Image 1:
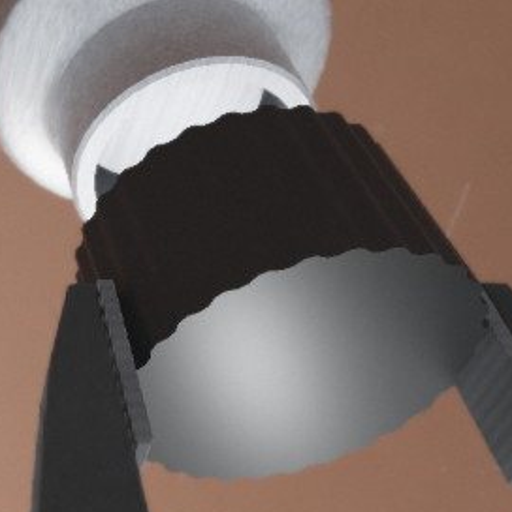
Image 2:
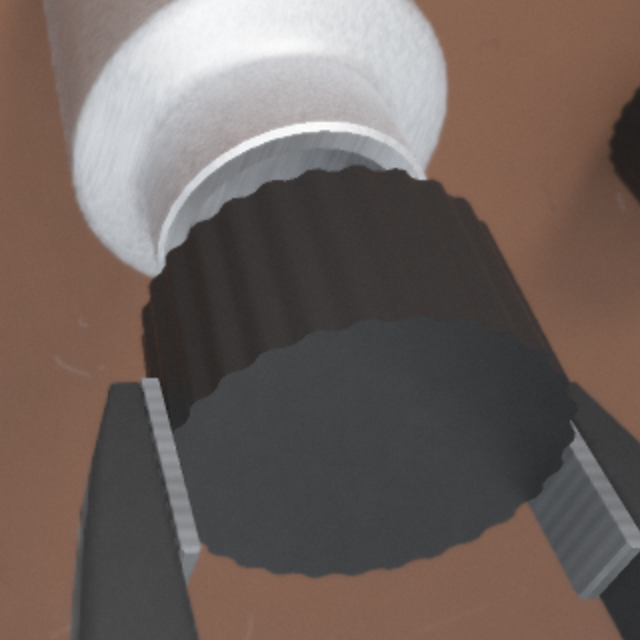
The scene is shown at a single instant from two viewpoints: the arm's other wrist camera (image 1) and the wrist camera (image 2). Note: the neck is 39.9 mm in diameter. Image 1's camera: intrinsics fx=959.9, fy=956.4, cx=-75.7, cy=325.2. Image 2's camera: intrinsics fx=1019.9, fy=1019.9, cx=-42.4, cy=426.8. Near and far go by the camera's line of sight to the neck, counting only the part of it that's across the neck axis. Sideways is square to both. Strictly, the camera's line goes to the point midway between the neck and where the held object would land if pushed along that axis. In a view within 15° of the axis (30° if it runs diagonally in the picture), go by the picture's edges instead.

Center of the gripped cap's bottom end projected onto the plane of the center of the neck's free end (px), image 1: [201, 169]
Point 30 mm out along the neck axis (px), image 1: [251, 302]
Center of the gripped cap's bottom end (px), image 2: [313, 312]
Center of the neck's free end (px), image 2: [292, 244]
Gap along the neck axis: 16.0 mm
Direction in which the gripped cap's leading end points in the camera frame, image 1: [-0.13, -0.74, 0.66]
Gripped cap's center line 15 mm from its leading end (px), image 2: [336, 389]
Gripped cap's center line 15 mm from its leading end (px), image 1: [265, 309]
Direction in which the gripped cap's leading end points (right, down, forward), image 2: [0.03, -0.73, 0.68]
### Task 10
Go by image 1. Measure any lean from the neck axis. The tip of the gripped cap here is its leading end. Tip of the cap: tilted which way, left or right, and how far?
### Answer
2° to the left
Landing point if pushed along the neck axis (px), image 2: [286, 241]
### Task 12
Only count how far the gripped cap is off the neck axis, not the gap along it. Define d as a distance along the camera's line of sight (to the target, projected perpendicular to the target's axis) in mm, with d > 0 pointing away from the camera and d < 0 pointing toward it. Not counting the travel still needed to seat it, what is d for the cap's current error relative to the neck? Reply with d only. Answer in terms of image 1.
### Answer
0.9
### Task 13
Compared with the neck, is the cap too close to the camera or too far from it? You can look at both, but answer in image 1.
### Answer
Too far
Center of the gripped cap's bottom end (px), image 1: [229, 236]
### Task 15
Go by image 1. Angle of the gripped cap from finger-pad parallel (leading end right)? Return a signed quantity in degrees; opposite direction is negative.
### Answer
-5
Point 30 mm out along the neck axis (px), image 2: [347, 386]
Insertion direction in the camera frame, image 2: [-0.02, -0.74, 0.68]
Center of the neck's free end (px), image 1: [195, 167]
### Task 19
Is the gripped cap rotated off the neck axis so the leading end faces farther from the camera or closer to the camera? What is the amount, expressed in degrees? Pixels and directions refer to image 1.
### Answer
2° closer
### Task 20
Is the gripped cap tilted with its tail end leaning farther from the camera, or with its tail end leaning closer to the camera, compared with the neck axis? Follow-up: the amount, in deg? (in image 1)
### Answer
2° farther
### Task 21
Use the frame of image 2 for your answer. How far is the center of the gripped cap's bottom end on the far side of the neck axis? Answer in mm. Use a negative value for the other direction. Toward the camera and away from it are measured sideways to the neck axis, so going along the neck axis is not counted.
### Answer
-0.9
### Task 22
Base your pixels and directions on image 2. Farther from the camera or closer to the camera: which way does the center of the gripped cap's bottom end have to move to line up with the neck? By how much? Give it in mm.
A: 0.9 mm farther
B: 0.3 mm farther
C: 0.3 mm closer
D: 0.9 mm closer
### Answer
A
